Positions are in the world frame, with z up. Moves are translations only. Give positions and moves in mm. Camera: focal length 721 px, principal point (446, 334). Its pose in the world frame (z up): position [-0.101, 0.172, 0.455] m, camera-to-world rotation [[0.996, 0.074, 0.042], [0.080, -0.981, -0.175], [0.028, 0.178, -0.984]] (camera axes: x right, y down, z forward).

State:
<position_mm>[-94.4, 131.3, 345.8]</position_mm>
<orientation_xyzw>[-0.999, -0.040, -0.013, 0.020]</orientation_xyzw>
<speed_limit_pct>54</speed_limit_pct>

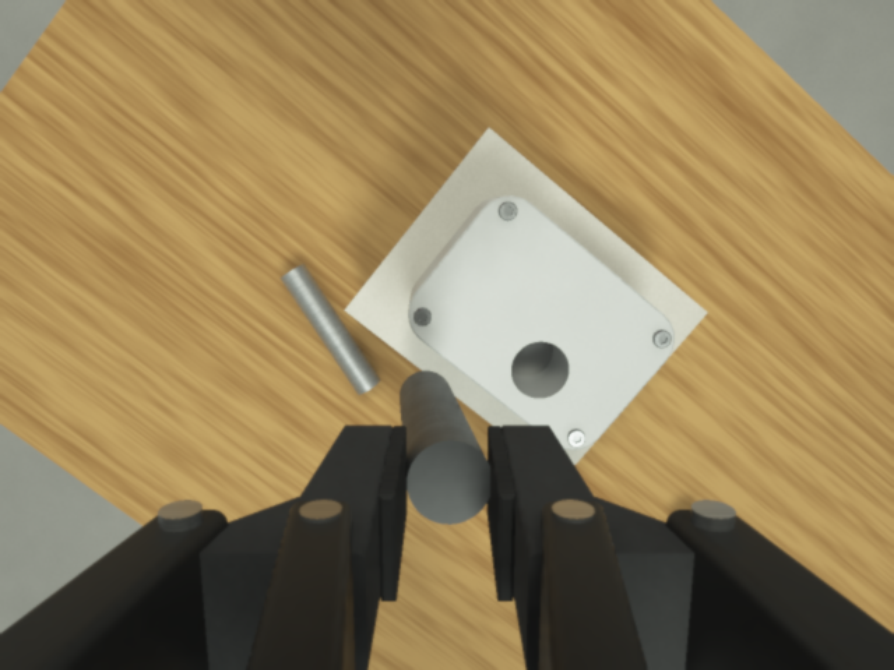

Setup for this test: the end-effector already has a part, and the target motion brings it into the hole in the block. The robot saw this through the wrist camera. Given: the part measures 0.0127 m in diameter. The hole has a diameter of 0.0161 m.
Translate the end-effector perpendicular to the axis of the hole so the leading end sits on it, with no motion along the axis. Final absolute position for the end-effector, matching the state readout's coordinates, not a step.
[-63.2, 134.4, 345.8]

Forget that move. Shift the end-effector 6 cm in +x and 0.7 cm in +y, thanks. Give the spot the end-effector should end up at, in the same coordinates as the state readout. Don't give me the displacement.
[-34.4, 138.3, 345.8]
